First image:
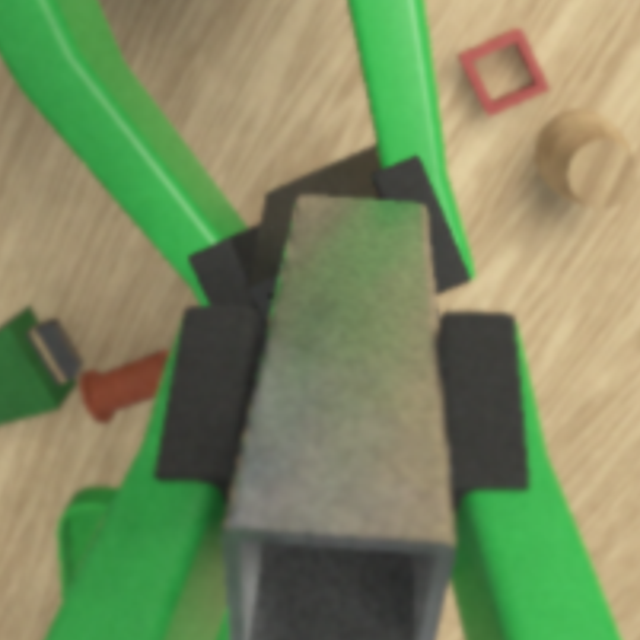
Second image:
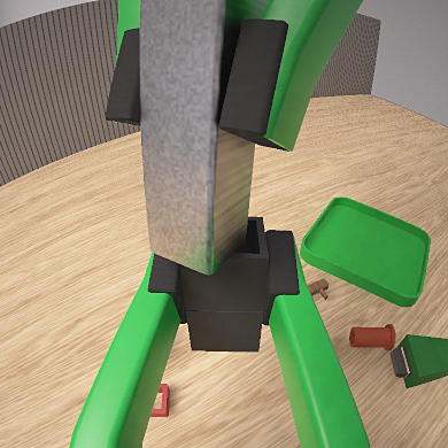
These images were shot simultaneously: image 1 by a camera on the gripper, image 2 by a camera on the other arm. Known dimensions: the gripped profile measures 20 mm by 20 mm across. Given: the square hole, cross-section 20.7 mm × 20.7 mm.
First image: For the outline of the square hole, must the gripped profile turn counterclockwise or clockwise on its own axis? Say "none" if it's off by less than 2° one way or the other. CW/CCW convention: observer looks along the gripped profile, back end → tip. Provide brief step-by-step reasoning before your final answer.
Across its tip, its midline runs from (294,252) to (421,261)
Matched to the square hole, that would run from (300,279) to (417,234)
So it's rolled about 28° clockwise
=> counterclockwise

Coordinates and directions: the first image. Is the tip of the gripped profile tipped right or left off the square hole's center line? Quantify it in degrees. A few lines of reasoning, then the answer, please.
Tip at (357,257)
50 mm back along its center line: (343,471)
If it were straight, that would be at (369,466)
The difference has a component of 26.6 px left
At about 9.29 px/mm, that's 26.6 / 9.29 = 2.9 mm
Its back end leans asin(2.9 / 50) = 3° that way, so its tip points right
=> right, 3°

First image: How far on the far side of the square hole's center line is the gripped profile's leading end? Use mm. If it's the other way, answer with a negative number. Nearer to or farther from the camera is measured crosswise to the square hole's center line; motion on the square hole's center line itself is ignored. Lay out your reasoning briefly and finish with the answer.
The first image: tip at (357,257), square hole at (350,319)
The second image: tip at (198,244), square hole at (225,234)
Let g be the gap along the axis, d the offset away from the first image's camera, and s the offset to the right in the first image
s ≈ 1.7 mm
In the first image it looks -9.8 mm out along the axis: 0.51 g + 0.86 d - 0.01 s = -9.8
In the second image it looks -2.7 mm out along the axis: 0.86 g + 0.46 d + 0.21 s = -2.7
Solving: g = 3.7 mm, d = -13.6 mm
=> -13.6

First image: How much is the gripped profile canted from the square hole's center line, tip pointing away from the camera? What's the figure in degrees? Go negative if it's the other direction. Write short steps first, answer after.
If it were straight, the gripped profile would be seen about 26° from end-on
It's seen about 27° from end-on
Its back end leans 27 - 26 = 1° away from the camera, so its tip points towards the camera
=> -1
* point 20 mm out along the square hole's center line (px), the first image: (352,388)
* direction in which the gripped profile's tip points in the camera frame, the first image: [0.04, -0.65, 0.76]
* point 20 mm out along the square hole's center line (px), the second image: (224,174)
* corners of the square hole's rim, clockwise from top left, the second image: (196,219), (256,219), (260,253), (188,252)
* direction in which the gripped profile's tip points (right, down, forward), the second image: [-0.06, 0.78, 0.63]
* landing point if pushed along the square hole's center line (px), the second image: (199,256)
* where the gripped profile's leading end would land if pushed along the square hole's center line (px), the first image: (357,246)
